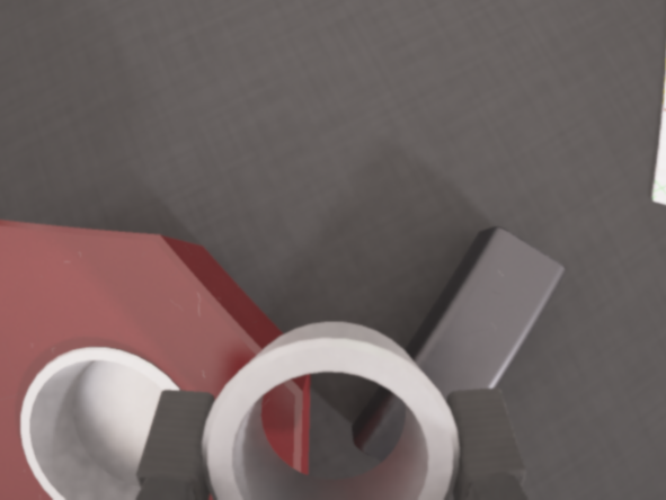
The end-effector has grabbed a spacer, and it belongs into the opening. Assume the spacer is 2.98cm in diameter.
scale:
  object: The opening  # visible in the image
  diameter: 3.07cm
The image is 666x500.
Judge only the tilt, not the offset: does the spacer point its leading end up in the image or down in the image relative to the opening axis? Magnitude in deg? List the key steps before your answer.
Leading end at (333, 414)
20 mm back along its center line: (330, 449)
If it were straight, that would be at (333, 449)
The difference has a component of 0.1 px up in the image
At about 7.42 px/mm, that's 0.1 / 7.42 = 0.0 mm
Its back end leans asin(0.0 / 20) = 0° that way
=> 0°
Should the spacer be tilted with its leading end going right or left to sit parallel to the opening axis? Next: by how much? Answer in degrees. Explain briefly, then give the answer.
Leading end at (333, 414)
20 mm back along its center line: (330, 449)
If it were straight, that would be at (333, 449)
The difference has a component of 2.3 px left
At about 8.23 px/mm, that's 2.3 / 8.23 = 0.3 mm
Its back end leans asin(0.3 / 20) = 1° that way, so its leading end points right
=> left, 1°
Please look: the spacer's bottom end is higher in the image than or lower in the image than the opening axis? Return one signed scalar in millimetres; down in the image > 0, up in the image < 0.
-9.5
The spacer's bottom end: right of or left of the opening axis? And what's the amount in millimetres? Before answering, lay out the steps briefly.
Leading end at (333, 414), opening at (106, 443)
Gap along the axis ≈ 5.9 mm
Pushed straight in, it lands at (333, 406)
Its miss has a component of 230.7 px right
Scale that way ≈ 5.91 px/mm
Offset = 230.7 / 5.91 = 39.0 mm
=> right, 39.0 mm
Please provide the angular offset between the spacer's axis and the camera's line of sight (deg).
13°
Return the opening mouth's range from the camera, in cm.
11.2 cm
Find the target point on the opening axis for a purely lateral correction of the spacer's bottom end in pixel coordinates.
(93, 451)
